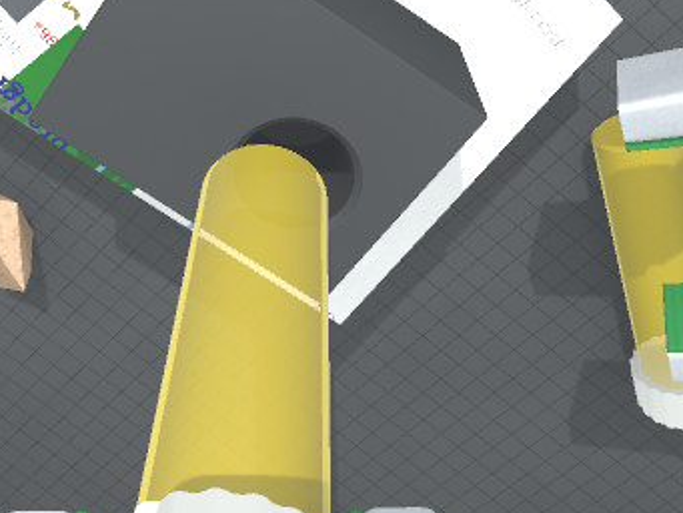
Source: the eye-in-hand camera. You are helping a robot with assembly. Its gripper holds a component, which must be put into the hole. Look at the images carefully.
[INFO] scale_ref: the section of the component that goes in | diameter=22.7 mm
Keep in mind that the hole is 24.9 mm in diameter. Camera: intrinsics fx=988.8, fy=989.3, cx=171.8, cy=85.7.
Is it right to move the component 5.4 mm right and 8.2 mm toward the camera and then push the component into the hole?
No. That move goes the wrong way. Tilt the component's back end 3 degrees toward the camera, pivoting on its tip. Move the component 5.4 mm right and 8.2 mm away from the camera. Then guide it straight in.
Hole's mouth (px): (293,179)
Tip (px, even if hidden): (263,196)
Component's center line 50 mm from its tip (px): (245,391)
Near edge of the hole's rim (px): (297,124)
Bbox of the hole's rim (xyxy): [232, 124, 354, 232]
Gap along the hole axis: 22.8 mm
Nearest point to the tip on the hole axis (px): (291,237)
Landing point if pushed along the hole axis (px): (268,141)
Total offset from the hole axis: 9.8 mm
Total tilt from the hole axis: 3 degrees
